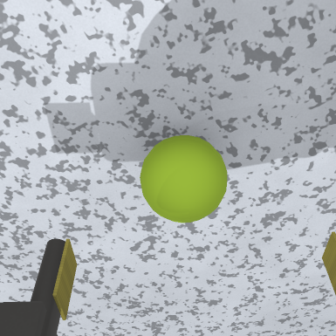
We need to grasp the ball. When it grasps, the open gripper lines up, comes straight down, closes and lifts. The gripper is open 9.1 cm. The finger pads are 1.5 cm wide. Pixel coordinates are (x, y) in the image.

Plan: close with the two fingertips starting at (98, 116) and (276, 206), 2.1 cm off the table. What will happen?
It's held firmly, and lifts cleanly.
